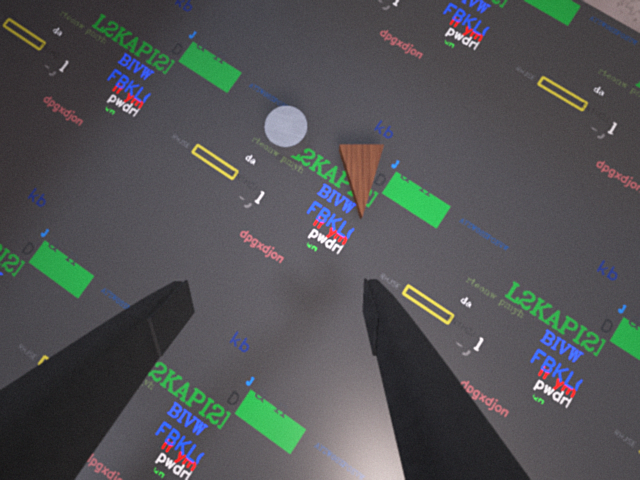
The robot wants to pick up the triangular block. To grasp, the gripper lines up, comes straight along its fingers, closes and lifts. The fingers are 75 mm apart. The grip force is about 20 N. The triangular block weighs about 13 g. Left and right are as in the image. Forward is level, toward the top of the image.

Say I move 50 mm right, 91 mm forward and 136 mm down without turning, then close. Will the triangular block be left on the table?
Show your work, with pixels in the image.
Open fingertips: [315, 183] and [392, 181]
Their height above the table: 7 mm
Way in: clear.
The fingers overlap it by 11 mm from their tips.
Width at the pads: 25 mm
Once gripped, the pads press on it about 15° from head-on.
Weight: about 13 g
Center of mass: [360, 170]
The pads can hold that.
Answer: No.

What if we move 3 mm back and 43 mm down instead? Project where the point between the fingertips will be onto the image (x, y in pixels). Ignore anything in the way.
[289, 291]

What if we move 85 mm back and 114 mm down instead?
[300, 379]
